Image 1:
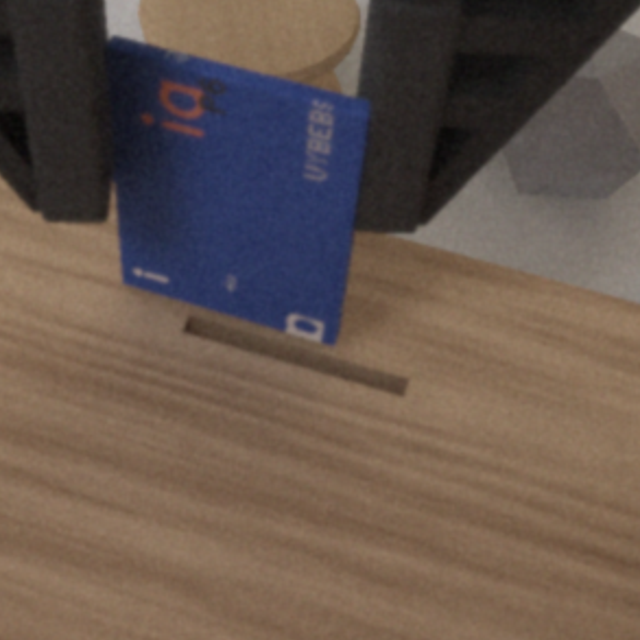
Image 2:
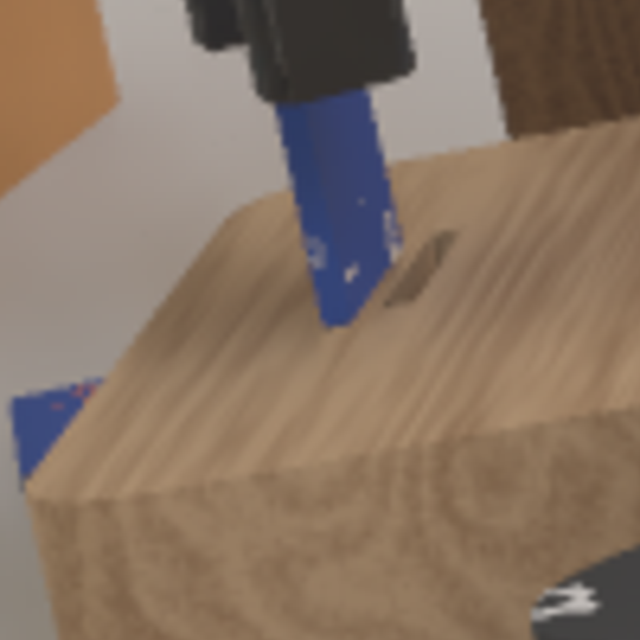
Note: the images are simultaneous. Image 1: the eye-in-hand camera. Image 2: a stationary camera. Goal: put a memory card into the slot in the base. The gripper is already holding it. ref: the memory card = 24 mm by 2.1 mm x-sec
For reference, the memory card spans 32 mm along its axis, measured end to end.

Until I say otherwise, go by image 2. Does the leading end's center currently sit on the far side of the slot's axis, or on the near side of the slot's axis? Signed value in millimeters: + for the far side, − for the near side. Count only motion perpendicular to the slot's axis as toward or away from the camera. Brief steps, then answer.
Image 2: leading end at (364, 289), slot at (423, 267)
Image 1: leading end at (230, 308), slot at (294, 355)
Let g be the gap along the axis, d the offset away from image 2's camera, and s the offset to the right in image 2
s ≈ -4.4 mm
In image 2 it looks -0.7 mm out along the axis: 0.98 g + 0.19 d = -0.7
In image 1 it looks -7.4 mm across the axis (right is positive): 1.0 d - 0.04 s = -7.4
Solving: g = 0.8 mm, d = -7.6 mm
=> -7.6

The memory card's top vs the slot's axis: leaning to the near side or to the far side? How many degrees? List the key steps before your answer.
If it were straight, the memory card would be seen about 79° from end-on
It's seen about 79° from end-on
Its top leans 79 - 79 = 0°
=> 0°

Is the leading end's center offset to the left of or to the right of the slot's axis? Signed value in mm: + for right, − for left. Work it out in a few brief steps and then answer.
Leading end at (364, 289), slot at (423, 267)
Gap along the axis ≈ 0.8 mm
Pushed straight in, it lands at (366, 299)
Its miss has a component of 62.2 px left
Scale that way ≈ 13.98 px/mm
Offset = 62.2 / 13.98 = 4.4 mm
=> -4.4

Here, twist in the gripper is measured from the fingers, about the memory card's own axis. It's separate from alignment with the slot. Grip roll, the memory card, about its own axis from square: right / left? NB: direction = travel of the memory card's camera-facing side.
left
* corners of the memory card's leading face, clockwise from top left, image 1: (130, 271), (339, 333), (334, 347), (122, 284)
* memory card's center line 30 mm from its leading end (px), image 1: (236, 91)
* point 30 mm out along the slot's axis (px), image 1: (316, 143)
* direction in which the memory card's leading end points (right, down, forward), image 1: [-0.06, 0.63, 0.77]
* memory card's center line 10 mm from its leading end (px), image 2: (334, 154)
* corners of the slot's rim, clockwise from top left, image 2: (430, 233), (463, 227), (415, 301), (381, 307)
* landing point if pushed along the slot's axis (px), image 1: (230, 313)

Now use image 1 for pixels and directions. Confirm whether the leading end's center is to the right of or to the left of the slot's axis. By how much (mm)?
left, 7.1 mm

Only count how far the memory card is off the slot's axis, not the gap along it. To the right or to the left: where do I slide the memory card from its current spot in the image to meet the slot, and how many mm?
To the right, 7.1 mm
